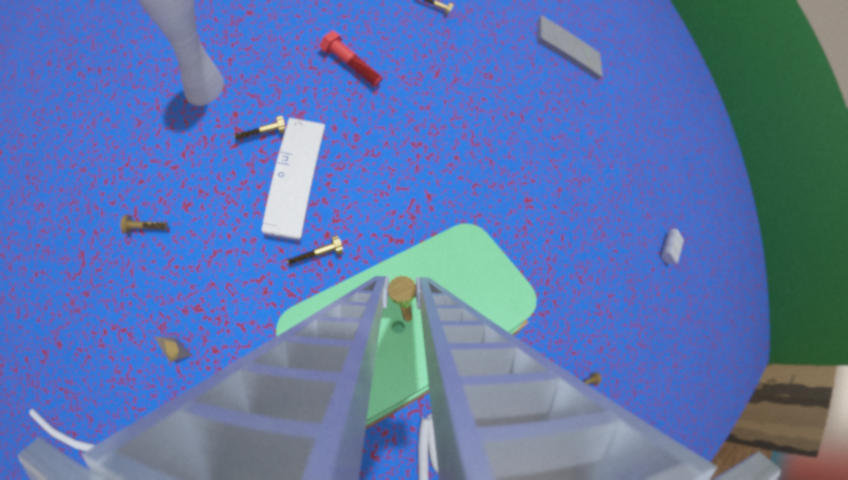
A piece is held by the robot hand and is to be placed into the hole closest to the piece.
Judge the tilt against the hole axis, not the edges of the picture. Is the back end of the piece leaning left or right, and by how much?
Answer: Left, 6°
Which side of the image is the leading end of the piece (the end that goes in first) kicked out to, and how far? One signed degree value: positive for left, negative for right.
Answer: -6°
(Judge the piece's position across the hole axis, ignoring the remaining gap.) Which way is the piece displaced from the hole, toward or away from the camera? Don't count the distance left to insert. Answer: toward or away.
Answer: away
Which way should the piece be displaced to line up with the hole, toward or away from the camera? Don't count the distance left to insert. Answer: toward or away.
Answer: toward
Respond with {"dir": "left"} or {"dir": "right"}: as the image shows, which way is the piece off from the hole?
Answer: {"dir": "right"}
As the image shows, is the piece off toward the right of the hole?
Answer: Yes
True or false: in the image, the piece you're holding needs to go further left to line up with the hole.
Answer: True
